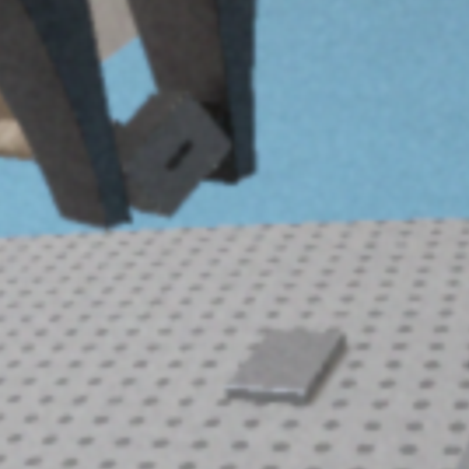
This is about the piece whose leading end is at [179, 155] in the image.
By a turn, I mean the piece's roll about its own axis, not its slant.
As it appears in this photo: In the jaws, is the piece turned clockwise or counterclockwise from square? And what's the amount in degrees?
29° counterclockwise
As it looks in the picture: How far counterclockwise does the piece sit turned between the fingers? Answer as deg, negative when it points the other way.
29
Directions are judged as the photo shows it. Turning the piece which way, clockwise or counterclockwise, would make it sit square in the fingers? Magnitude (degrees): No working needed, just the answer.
29° clockwise
